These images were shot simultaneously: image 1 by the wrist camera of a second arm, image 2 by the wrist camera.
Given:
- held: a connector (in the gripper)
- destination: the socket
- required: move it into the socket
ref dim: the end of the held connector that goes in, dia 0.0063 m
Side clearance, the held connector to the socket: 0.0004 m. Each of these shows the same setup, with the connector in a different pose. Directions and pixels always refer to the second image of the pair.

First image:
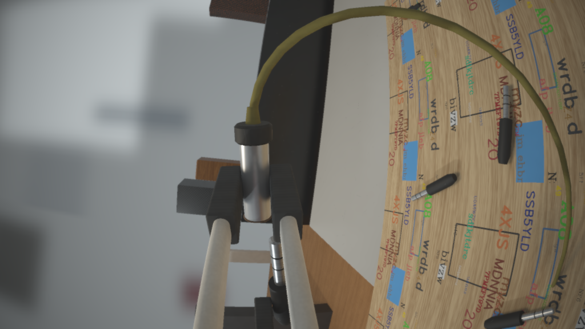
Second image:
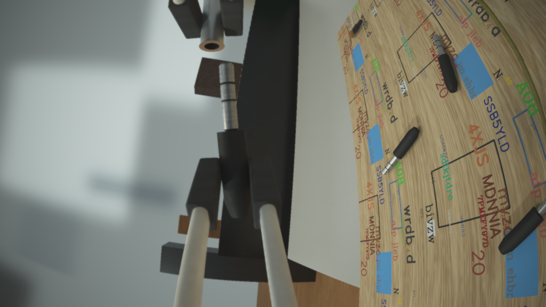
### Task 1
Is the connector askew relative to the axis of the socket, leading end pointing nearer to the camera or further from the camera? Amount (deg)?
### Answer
nearer, 5.6°
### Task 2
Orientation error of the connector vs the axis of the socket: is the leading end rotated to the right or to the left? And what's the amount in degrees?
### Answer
left, 3.7°
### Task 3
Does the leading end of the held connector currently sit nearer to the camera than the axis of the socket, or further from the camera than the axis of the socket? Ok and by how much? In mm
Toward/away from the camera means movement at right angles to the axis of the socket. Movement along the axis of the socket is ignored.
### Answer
nearer, 3 mm
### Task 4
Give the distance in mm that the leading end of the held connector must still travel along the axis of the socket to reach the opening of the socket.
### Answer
10 mm

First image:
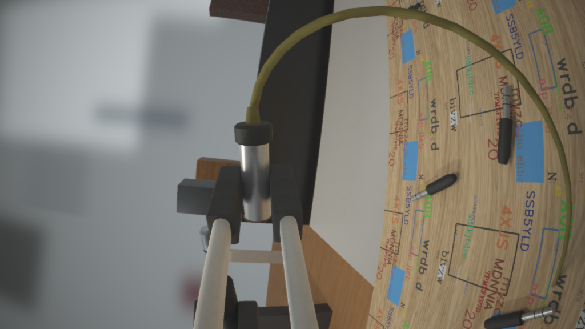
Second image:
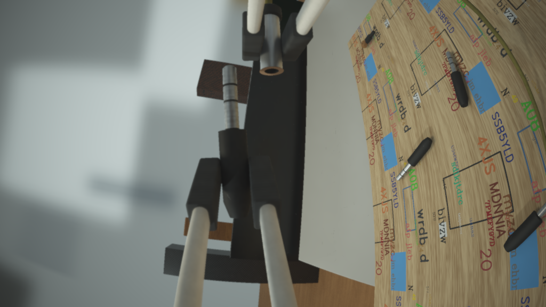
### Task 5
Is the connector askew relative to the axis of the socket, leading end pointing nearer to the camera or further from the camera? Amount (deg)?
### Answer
0.0°
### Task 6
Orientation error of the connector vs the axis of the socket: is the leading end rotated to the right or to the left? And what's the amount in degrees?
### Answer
left, 1.8°
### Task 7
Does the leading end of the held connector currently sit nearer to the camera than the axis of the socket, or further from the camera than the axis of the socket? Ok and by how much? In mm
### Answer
nearer, 9 mm
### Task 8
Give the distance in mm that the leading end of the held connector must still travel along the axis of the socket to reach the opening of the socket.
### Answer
1 mm

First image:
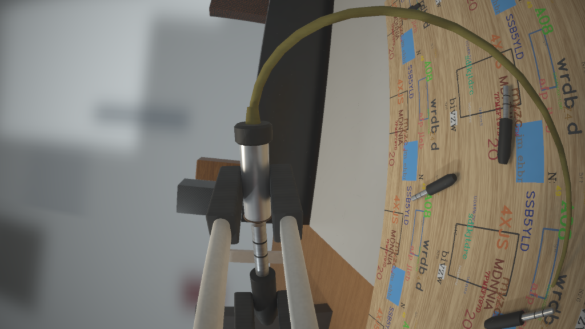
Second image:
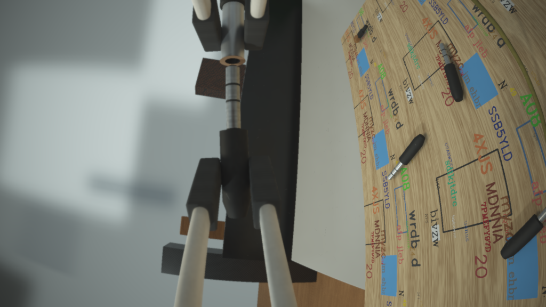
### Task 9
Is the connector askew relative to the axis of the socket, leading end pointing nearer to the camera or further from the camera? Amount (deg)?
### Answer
0.0°
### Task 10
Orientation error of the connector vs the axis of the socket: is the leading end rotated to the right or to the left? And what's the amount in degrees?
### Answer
0.0°
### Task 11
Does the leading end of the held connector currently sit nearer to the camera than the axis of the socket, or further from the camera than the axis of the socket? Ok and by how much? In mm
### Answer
0 mm
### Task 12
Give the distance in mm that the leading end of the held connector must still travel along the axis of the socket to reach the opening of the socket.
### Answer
3 mm

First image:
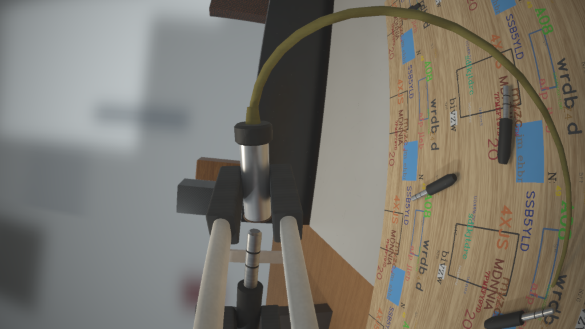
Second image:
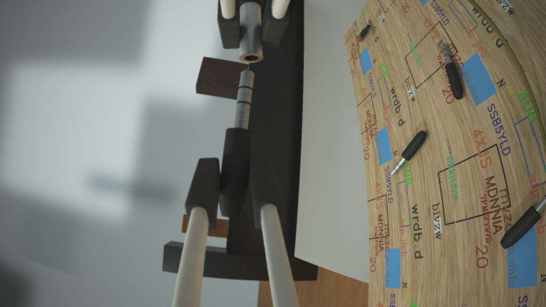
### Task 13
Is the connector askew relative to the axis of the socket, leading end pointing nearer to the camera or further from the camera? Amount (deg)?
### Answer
further, 7.9°
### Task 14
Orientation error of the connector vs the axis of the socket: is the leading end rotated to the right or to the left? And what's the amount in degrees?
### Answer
right, 8.2°
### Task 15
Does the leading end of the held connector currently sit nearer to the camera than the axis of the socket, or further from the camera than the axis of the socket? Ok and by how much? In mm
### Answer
0 mm
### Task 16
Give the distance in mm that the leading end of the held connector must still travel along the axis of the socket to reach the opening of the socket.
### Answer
8 mm

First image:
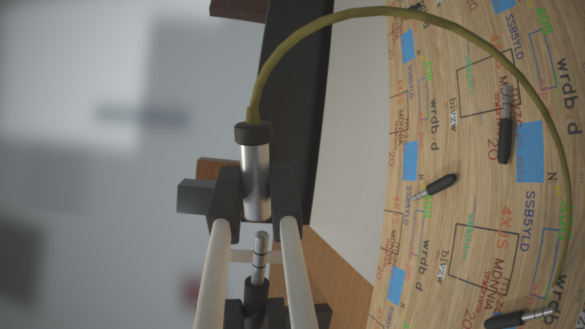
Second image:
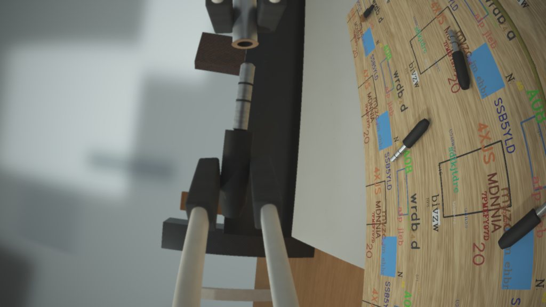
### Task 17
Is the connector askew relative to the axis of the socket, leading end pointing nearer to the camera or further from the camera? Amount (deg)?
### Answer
further, 1.1°
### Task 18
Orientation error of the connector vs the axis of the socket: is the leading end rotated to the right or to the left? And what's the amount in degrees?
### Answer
right, 8.4°
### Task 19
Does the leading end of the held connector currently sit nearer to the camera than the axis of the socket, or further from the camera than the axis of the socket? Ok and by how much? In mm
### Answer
further, 1 mm
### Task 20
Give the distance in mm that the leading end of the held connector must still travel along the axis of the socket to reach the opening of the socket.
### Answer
10 mm
